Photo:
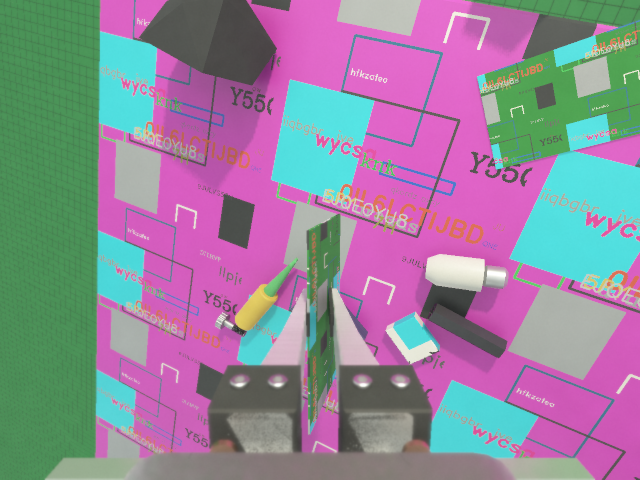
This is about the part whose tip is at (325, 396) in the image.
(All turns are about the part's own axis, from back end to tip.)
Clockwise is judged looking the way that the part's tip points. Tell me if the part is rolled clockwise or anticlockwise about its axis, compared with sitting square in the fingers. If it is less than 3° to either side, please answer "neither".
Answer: clockwise
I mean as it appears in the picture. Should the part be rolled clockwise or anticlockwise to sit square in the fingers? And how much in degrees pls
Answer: 15.5° anticlockwise
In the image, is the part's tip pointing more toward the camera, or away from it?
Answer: away
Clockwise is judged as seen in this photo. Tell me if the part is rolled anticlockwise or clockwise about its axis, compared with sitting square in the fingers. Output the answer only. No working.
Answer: clockwise
